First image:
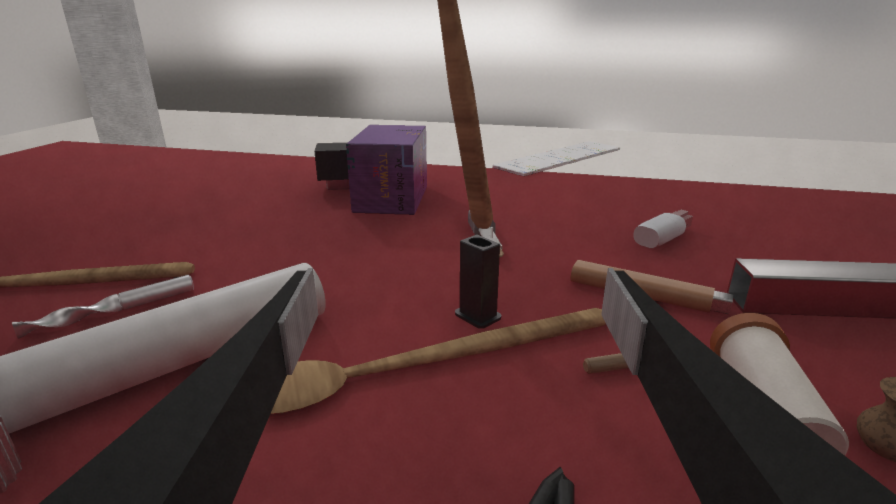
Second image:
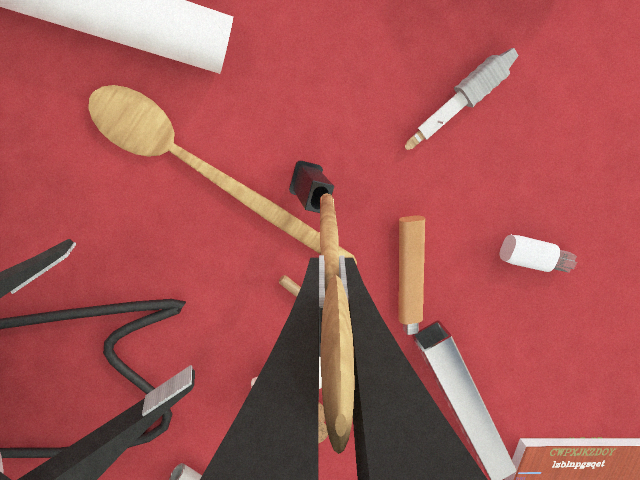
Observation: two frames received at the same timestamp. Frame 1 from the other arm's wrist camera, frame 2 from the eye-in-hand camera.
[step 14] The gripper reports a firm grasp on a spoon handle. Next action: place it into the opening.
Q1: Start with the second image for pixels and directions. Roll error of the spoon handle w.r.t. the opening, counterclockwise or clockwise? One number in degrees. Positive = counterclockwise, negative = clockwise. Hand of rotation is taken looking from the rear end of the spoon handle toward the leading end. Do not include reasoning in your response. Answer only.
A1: 16
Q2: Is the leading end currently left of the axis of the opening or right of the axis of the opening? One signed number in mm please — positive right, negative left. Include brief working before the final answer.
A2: Leading end at (326, 202), opening at (319, 197)
Gap along the axis ≈ 6.7 mm
Pushed straight in, it lands at (323, 198)
Its miss has a component of 3.9 px right
Scale that way ≈ 2.09 px/mm
Offset = 3.9 / 2.09 = 1.9 mm
So: 1.9
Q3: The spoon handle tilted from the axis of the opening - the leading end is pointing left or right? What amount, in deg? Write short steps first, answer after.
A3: Leading end at (326, 202)
50 mm back along its center line: (328, 230)
If it were straight, that would be at (356, 240)
The difference has a component of 27.0 px left
At about 2.68 px/mm, that's 27.0 / 2.68 = 10.1 mm
Its rear end leans asin(10.1 / 50) = 12° that way, so its leading end points right
So: Right, 12 degrees
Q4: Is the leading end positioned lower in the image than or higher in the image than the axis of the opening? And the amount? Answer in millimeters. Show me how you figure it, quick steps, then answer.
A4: Leading end at (326, 202), opening at (319, 197)
Gap along the axis ≈ 6.7 mm
Pushed straight in, it lands at (323, 198)
Its miss has a component of 1.0 px down in the image
Scale that way ≈ 2.05 px/mm
Offset = 1.0 / 2.05 = 0.5 mm
So: Lower, 0.5 mm
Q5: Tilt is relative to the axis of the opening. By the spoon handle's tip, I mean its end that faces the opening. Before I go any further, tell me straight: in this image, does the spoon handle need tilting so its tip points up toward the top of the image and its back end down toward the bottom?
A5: Yes
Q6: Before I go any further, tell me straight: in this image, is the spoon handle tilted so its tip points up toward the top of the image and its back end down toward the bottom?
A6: No
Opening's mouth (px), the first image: (480, 242)
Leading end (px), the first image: (483, 226)
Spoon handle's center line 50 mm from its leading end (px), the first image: (465, 114)
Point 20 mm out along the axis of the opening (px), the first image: (481, 198)
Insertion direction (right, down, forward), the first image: [0.00, 0.91, 0.41]
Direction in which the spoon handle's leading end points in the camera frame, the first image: [0.17, 0.84, 0.52]
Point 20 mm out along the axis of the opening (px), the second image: (329, 210)
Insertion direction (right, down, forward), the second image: [-0.20, -0.35, 0.92]
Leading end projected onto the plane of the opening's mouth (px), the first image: (483, 240)
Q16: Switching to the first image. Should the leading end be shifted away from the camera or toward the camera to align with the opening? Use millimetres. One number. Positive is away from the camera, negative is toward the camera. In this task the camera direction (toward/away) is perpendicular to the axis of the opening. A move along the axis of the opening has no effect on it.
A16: -1.4
